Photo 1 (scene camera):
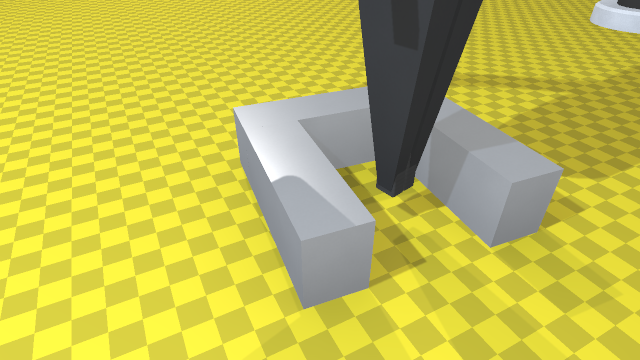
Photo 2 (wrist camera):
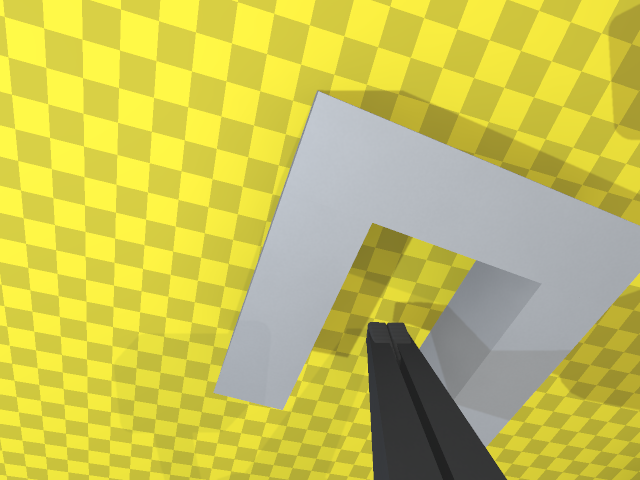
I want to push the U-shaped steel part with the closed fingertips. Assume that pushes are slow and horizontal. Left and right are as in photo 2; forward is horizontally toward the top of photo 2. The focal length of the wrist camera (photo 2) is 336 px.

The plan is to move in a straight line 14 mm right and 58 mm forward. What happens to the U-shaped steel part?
It slides along with almost no turn.

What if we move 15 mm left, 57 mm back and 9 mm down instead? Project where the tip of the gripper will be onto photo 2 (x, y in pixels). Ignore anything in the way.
(339, 418)

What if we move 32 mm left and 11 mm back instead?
(298, 356)
